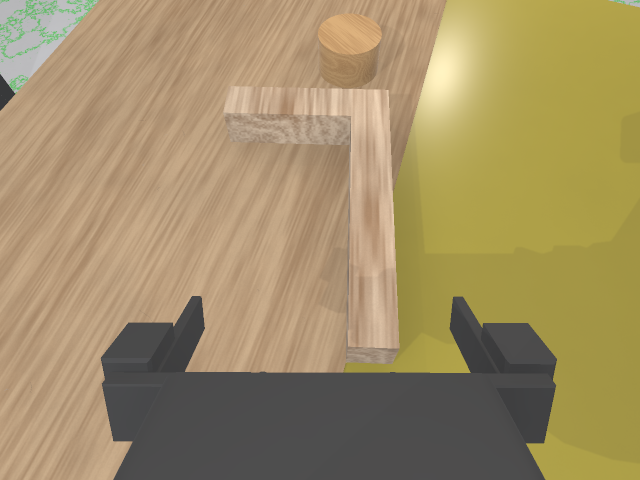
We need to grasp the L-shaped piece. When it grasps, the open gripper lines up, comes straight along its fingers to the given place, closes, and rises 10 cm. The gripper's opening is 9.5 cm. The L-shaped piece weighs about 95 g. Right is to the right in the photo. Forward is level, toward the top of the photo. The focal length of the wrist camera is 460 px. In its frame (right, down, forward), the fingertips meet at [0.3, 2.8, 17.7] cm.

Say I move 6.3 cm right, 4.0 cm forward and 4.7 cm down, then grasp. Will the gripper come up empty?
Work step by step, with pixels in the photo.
Open fingertips: [355, 272] and [540, 272]
Their height above the table: 2.2 cm
Way in: a finger hits the L-shaped piece at [356, 299].
Answer: Yes.

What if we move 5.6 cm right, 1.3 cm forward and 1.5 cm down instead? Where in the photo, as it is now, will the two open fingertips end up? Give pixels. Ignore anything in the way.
[346, 296] and [570, 296]
